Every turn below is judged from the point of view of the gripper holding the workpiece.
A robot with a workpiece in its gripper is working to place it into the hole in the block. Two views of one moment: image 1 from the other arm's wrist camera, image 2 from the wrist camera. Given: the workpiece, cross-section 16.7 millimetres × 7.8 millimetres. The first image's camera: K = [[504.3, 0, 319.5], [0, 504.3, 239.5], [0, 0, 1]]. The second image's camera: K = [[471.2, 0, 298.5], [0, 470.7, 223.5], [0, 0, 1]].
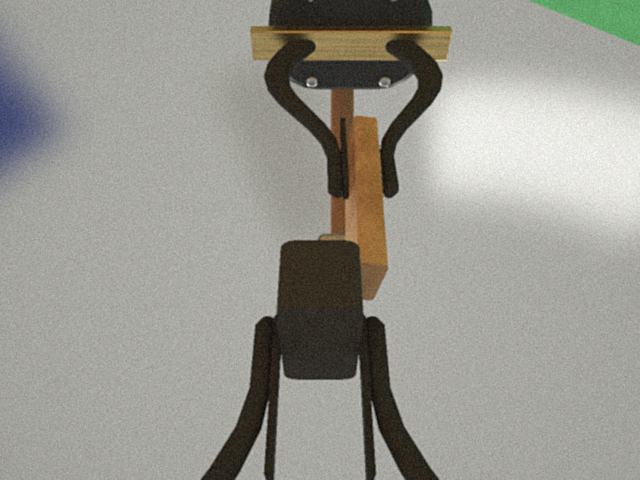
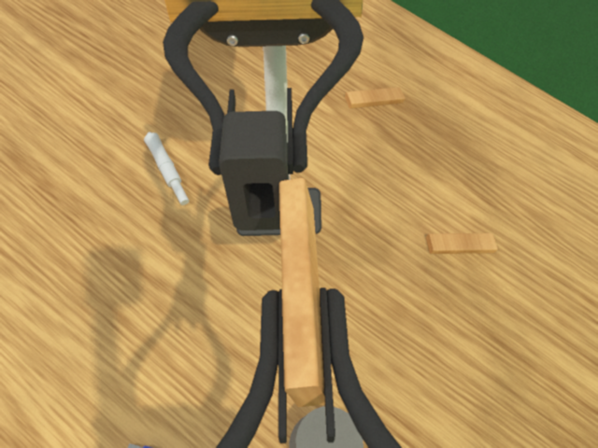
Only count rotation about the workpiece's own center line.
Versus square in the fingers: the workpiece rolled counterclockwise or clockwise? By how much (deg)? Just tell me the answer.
counterclockwise, 9.8°
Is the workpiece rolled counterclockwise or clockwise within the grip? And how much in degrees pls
counterclockwise, 9.8°
